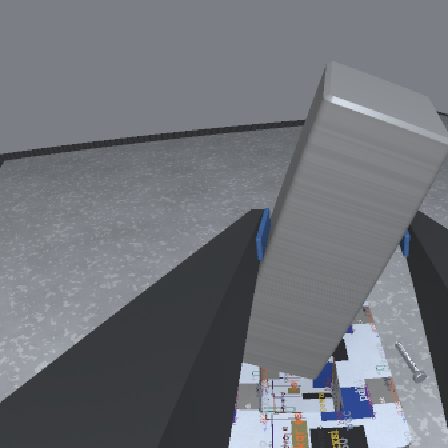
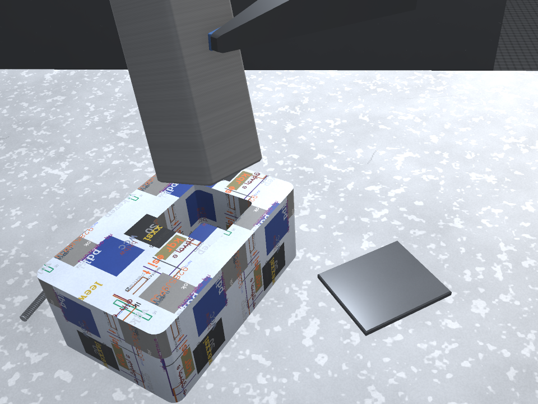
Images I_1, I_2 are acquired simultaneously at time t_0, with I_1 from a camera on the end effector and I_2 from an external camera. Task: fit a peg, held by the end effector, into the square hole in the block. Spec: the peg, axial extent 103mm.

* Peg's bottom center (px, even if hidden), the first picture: [277, 337]
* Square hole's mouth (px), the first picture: [299, 383]
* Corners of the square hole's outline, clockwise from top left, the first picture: [259, 357], [334, 355], [344, 410], [258, 413]
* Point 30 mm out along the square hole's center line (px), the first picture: [299, 330]
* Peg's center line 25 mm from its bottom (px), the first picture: [296, 296]
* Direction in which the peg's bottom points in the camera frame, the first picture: [-0.34, 0.82, 0.46]
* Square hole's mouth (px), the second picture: [203, 212]
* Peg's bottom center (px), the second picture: [210, 171]
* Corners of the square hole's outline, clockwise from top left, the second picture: [151, 222], [196, 182], [253, 202], [211, 245]
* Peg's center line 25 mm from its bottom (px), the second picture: [197, 114]
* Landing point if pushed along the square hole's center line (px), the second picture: [217, 218]
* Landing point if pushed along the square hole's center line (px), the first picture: [278, 383]

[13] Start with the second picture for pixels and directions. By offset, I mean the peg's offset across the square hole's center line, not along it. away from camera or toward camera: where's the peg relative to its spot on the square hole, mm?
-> toward camera, 6.0 mm

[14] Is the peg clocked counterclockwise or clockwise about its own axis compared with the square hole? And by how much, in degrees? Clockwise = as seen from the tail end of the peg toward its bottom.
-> 6° clockwise

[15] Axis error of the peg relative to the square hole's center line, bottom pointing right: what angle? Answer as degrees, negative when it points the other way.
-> +4

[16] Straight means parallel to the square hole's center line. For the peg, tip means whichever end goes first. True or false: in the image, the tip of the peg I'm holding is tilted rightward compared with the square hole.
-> True

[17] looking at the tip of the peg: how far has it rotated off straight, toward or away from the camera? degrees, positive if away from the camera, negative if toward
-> -20°

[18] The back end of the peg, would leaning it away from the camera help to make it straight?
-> No

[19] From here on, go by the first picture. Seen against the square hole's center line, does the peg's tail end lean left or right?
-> Right

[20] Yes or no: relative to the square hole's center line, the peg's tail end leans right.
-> Yes

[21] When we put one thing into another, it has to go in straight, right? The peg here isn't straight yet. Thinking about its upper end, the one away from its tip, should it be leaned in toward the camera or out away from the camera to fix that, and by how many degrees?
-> Out away from the camera, 12 degrees.

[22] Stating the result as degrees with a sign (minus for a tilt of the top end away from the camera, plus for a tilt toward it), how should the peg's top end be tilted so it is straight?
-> -12°
